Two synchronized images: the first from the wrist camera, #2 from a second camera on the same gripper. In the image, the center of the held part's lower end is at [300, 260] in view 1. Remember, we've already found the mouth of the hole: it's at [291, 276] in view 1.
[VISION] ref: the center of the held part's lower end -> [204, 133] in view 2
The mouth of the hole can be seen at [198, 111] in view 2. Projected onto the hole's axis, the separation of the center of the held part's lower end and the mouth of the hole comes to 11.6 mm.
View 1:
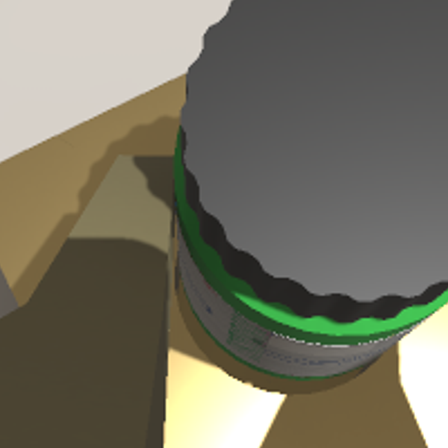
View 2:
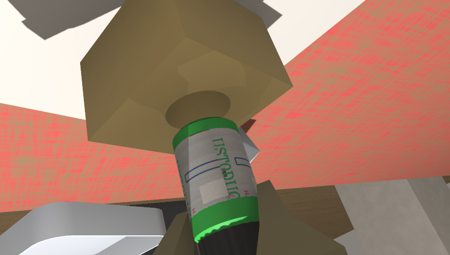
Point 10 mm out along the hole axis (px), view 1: [297, 262]
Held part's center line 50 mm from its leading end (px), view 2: [236, 246]
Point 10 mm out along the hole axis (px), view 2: [203, 129]
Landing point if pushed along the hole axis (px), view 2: [198, 111]
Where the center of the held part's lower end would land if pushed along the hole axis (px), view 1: [293, 276]
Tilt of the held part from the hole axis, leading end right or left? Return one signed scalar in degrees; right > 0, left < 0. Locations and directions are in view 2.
0
